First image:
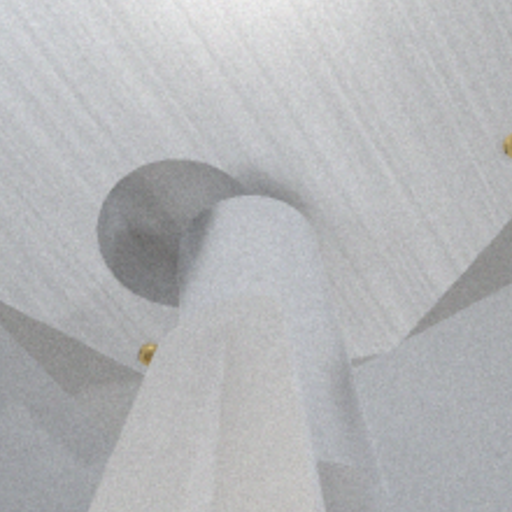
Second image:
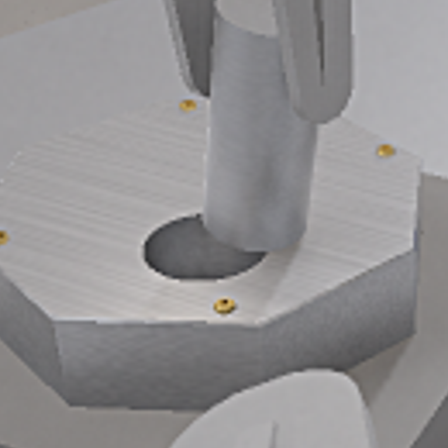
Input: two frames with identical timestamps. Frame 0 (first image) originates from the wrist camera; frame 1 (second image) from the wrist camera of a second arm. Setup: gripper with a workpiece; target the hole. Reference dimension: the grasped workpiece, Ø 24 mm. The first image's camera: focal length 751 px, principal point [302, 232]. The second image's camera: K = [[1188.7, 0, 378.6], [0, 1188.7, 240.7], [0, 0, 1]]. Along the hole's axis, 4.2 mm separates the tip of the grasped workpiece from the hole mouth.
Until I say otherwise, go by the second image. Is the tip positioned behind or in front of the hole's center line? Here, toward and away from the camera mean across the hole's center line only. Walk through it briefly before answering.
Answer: The second image: tip at [255, 218], hole at [206, 245]
The first image: tip at [248, 254], hole at [180, 236]
Let g be the gap along the axis, d the offset away from the second image's camera, and s the offset to the right in the second image
s ≈ 11.4 mm
In the second image it looks 5.0 mm out along the axis: 0.85 g + 0.53 d - 0.01 s = 5.0
In the first image it looks 1.4 mm out along the axis: 0.44 g - 0.88 d + 0.19 s = 1.4
Solving: g = 4.2 mm, d = 3.0 mm
Answer: Behind
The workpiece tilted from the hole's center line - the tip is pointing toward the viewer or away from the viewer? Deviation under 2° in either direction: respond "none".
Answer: Away
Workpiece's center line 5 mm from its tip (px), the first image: [250, 272]
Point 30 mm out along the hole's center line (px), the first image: [166, 330]
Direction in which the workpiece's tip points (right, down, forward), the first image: [-0.15, -0.57, 0.81]
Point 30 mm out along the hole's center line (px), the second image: [194, 127]
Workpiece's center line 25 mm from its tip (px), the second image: [264, 126]
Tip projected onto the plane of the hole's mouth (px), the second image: [256, 234]
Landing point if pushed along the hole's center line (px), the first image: [247, 243]
